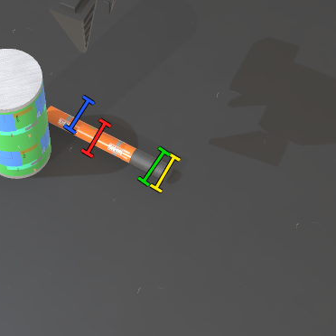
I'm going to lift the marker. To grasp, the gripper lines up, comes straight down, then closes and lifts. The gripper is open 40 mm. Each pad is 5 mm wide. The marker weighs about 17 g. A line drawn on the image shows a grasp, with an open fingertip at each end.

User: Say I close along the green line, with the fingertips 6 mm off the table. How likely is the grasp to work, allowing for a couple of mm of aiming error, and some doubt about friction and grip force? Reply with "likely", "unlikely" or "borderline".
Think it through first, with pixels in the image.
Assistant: Open fingertips: (143, 181) and (164, 151)
Way in: clear.
The fingers overlap it by 10 mm from their tips.
Width at the pads: 16 mm
Once gripped, the pads press on it head-on.
Weight: about 17 g
Center of mass: (107, 143), 52 mm horizontally from the middle of where it's gripped
The pads can hold that.
Answer: likely
